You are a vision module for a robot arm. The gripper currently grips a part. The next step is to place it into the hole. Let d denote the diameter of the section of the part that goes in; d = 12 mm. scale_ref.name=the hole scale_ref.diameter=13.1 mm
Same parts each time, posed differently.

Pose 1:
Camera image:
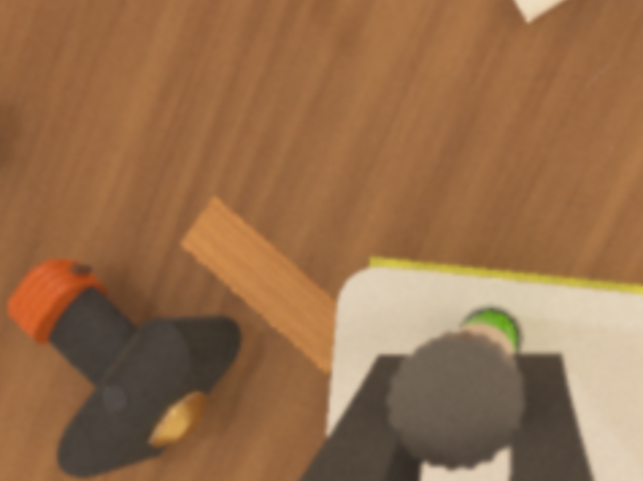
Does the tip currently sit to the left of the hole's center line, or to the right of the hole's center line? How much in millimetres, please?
0.0 mm
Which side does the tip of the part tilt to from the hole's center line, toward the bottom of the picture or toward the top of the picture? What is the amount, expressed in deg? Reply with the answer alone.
0°

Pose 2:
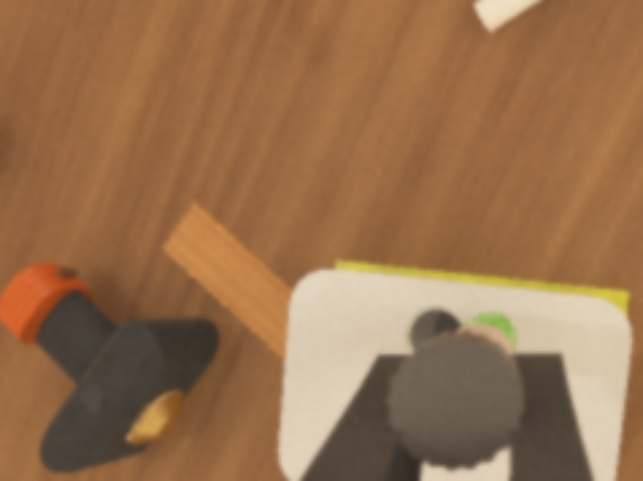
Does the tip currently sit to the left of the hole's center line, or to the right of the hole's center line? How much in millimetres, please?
right, 13.1 mm
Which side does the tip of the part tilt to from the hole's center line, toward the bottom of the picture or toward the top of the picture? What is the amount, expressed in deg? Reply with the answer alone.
up, 1°

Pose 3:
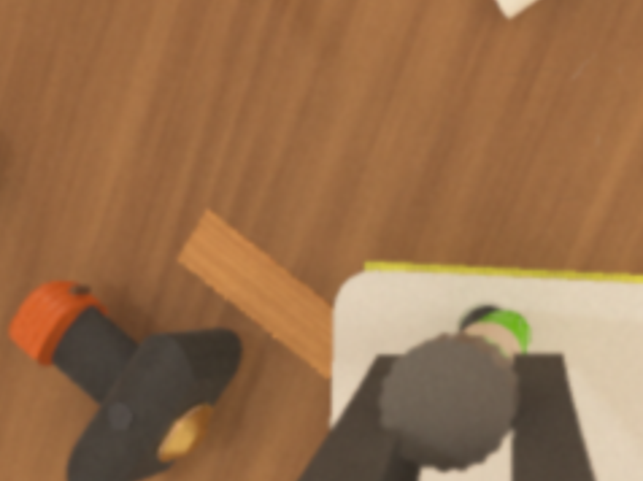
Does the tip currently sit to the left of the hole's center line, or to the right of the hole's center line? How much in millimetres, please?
right, 4.1 mm
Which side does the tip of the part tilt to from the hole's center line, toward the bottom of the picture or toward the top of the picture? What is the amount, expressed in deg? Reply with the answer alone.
0°

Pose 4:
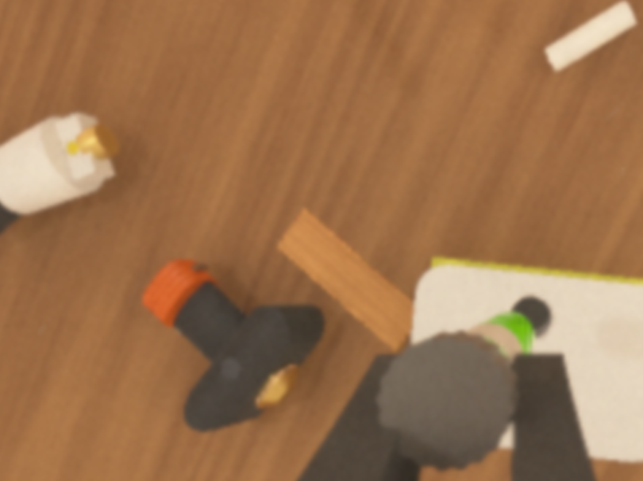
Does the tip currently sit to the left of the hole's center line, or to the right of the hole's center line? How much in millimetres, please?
left, 4.3 mm
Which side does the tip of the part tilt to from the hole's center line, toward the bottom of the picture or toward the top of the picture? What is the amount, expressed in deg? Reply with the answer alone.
0°

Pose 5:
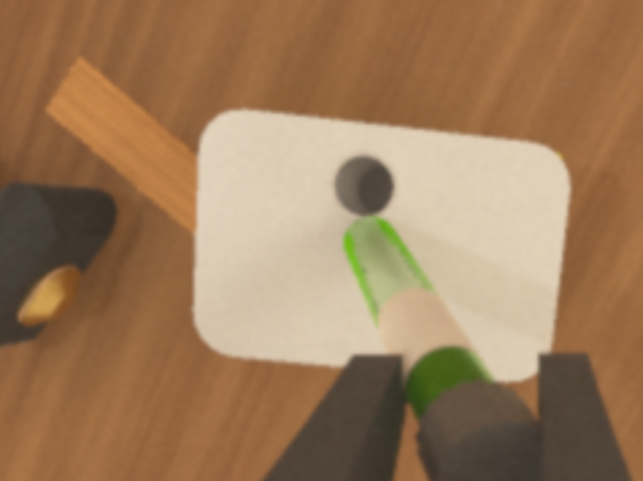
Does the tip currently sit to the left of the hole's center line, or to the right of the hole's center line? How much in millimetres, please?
right, 1.6 mm
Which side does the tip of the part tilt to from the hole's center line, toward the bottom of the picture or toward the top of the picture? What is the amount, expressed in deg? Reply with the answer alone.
up, 14°

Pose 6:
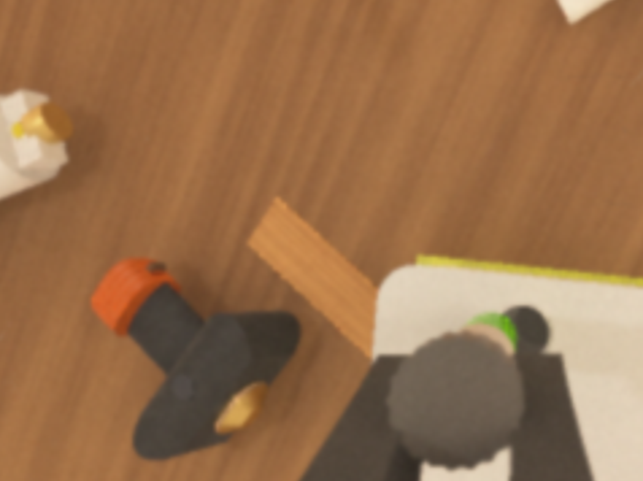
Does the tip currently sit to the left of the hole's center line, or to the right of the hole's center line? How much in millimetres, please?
left, 6.4 mm
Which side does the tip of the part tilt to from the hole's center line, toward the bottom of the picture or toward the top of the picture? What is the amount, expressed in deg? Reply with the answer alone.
0°

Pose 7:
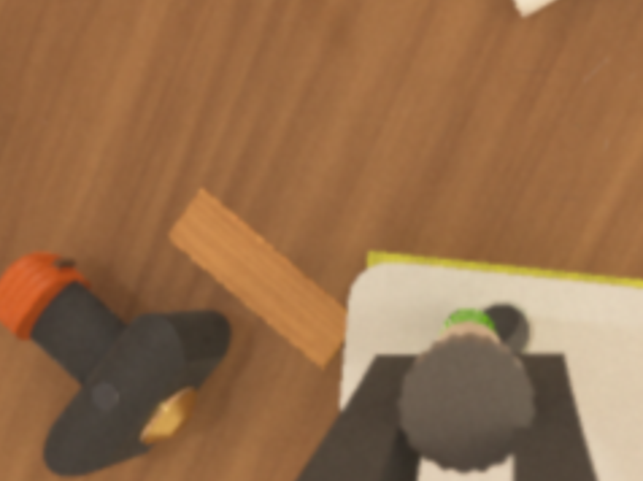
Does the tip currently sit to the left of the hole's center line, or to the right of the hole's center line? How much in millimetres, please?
left, 7.8 mm
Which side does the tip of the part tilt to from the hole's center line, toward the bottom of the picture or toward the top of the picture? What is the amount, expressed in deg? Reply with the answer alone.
0°

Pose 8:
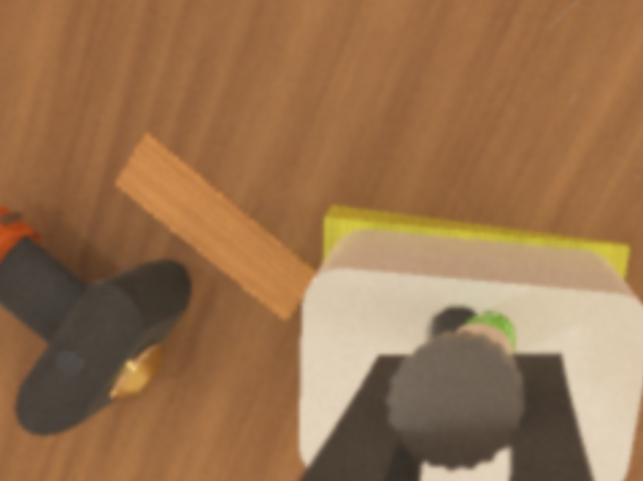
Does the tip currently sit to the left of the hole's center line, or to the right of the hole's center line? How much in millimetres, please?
right, 7.4 mm
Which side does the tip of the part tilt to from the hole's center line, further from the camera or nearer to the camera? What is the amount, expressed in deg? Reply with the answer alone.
further, 15°
